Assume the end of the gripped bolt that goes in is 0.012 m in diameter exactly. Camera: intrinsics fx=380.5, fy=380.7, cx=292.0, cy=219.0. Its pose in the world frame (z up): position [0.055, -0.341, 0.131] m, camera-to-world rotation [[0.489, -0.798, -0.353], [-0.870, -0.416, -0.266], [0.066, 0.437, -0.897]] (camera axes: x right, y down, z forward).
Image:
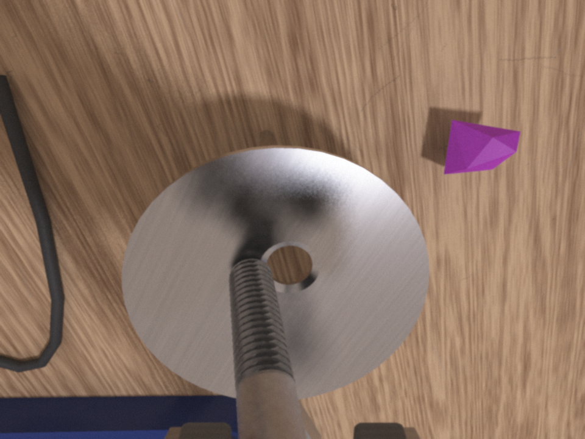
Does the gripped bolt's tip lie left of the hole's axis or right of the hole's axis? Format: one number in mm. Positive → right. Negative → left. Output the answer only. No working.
-11
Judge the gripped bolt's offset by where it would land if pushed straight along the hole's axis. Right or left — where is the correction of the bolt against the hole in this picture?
Right
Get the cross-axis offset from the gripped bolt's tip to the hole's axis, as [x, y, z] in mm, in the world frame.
[6.4, -8.8, 0.0]
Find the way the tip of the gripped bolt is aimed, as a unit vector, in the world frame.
[0.02, 0.14, -0.99]
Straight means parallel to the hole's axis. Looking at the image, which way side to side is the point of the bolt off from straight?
Left
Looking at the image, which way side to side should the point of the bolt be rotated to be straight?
Right
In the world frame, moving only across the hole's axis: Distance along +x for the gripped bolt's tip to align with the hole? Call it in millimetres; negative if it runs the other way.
+6
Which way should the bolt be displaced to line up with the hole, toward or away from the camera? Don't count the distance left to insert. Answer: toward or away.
toward
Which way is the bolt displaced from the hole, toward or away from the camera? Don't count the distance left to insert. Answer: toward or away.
away
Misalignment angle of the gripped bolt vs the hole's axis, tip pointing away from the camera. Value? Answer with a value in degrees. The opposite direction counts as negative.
-5
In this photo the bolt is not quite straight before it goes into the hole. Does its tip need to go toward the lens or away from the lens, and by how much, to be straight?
Away from the lens, 5°
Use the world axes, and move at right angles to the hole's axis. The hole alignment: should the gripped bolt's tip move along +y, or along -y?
-y
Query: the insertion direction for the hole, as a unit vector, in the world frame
[0.00, 0.00, -1.00]
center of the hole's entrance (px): (289,268)
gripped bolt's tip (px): (250,275)
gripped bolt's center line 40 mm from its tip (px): (268,410)
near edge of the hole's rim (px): (289,247)
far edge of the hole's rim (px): (289,287)
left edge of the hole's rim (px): (266,268)
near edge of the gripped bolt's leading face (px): (249,258)
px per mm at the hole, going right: 3.6
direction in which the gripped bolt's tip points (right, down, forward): [-0.18, -0.50, 0.85]
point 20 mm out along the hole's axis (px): (294,316)
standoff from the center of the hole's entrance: 1 mm
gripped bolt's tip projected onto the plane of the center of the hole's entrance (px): (250,273)
